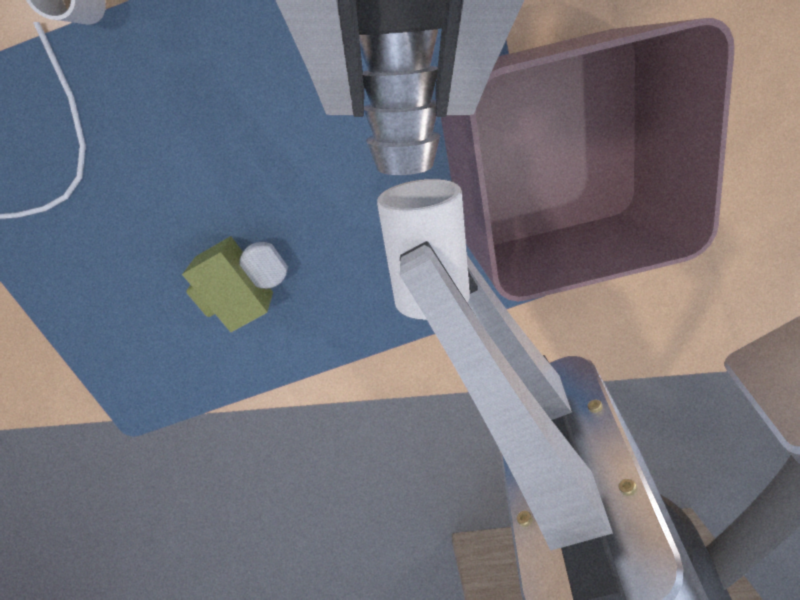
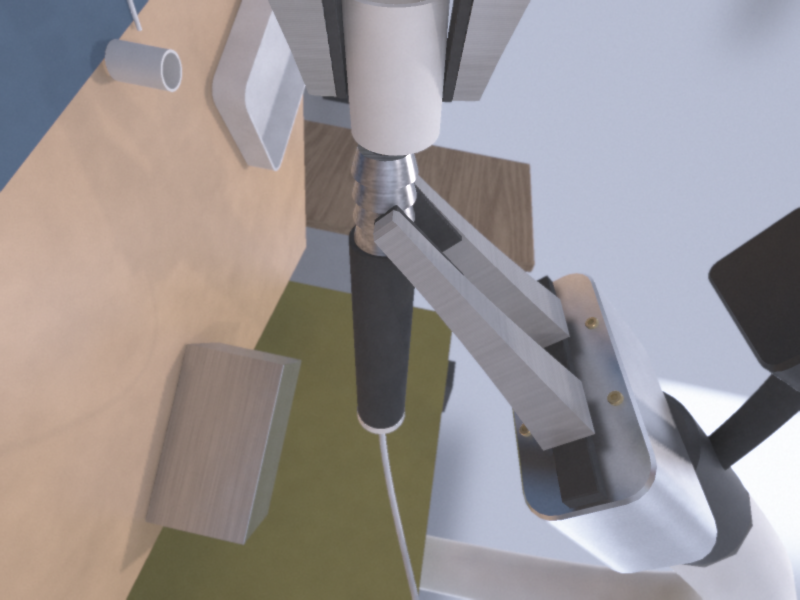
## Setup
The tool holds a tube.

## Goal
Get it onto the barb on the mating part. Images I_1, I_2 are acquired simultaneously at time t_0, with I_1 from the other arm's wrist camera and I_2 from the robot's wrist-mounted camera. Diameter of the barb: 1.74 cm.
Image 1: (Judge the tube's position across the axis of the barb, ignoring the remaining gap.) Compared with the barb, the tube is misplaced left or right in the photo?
Right
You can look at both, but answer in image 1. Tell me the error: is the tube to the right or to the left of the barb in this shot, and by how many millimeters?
To the right, 3.0 millimeters
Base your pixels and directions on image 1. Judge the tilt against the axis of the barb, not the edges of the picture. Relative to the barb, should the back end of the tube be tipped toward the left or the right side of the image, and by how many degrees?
Toward the left side, 4 degrees
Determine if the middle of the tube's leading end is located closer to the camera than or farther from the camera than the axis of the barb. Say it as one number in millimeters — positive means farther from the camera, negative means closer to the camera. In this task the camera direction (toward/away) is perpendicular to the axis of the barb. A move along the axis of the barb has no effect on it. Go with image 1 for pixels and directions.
-2.6
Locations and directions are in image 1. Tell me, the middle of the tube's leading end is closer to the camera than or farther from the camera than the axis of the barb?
Closer
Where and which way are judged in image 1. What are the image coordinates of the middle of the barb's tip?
(404, 166)
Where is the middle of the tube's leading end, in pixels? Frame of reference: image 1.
(418, 193)
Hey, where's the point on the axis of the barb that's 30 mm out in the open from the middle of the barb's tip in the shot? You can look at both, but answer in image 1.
(411, 276)
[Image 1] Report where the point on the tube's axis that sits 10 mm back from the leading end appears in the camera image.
(423, 231)
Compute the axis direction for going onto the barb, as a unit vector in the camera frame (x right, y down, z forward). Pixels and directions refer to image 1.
[-0.06, -0.86, -0.51]
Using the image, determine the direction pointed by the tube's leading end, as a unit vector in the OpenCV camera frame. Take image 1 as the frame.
[-0.14, -0.84, -0.53]
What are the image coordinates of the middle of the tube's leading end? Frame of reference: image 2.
(395, 130)
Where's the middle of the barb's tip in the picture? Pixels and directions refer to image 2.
(385, 146)
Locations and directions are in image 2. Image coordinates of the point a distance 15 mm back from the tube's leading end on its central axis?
(395, 66)
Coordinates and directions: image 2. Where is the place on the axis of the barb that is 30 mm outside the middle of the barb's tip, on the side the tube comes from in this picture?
(387, 11)
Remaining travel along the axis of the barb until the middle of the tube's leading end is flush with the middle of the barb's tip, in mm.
6.1 mm
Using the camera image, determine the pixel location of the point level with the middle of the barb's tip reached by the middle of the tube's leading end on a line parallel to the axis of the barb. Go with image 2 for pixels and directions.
(394, 153)
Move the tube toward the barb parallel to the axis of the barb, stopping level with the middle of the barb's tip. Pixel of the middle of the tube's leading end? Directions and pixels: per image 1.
(417, 168)
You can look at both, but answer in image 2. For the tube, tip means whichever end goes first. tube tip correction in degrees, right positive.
-2
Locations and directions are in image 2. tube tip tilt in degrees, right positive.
2
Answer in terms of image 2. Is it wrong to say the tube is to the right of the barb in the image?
No
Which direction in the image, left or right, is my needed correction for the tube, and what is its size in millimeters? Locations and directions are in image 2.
Left, 2.4 mm
